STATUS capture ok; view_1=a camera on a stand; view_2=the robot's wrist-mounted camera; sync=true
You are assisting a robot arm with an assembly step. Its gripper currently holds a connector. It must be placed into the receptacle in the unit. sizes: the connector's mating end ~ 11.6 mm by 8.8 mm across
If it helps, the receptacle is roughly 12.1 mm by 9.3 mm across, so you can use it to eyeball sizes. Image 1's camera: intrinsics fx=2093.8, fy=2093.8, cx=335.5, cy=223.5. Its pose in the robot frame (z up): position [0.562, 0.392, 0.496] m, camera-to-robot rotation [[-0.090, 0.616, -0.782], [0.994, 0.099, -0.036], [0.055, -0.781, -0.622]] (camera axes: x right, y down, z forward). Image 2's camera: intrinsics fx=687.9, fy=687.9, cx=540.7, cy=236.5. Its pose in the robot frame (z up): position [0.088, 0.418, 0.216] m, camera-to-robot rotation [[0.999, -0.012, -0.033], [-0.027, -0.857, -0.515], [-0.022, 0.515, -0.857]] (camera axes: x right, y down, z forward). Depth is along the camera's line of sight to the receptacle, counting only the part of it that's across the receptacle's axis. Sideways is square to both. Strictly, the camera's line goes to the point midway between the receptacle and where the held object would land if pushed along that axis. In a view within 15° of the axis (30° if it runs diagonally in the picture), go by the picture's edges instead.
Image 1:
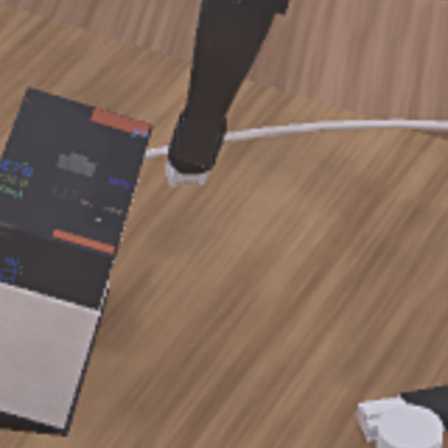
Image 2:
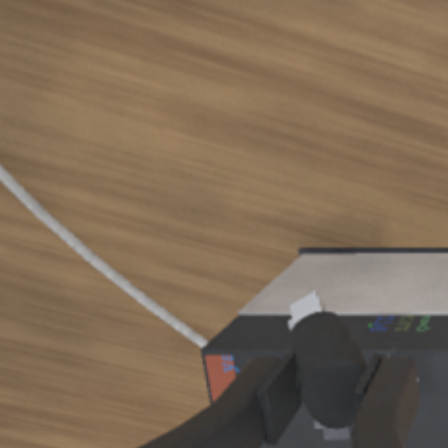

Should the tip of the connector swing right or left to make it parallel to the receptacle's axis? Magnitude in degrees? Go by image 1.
Left, 1°
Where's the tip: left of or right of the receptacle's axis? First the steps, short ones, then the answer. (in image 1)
Tip at [185, 176], receptacle at [76, 165]
Gap along the axis ≈ 9.8 mm
Pushed straight in, it lands at [177, 199]
Its miss has a component of 106.9 px right
Scale that way ≈ 3.09 px/mm
Offset = 106.9 / 3.09 = 34.6 mm
Final answer: Right
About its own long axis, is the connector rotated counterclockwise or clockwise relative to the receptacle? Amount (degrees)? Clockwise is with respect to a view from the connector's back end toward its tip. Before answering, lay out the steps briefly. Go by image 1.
Across its tip, its midline runs from [167, 178] to [202, 175]
Matched to the receptacle, that would run from [167, 171] to [202, 181]
So it's rolled about 23° counterclockwise
Final answer: Counterclockwise, 23°
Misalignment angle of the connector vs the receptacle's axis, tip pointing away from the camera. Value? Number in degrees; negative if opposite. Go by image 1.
26
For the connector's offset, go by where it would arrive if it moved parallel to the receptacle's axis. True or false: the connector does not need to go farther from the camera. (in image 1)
False
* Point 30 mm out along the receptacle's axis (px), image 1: [96, 94]
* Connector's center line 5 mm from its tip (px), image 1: [187, 170]
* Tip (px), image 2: [314, 316]
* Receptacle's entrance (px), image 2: [334, 419]
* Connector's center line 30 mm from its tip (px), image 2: [332, 372]
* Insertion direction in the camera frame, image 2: [0.03, -0.30, 0.95]
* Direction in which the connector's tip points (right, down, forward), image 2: [-0.41, -0.28, 0.87]
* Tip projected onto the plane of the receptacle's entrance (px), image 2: [327, 301]
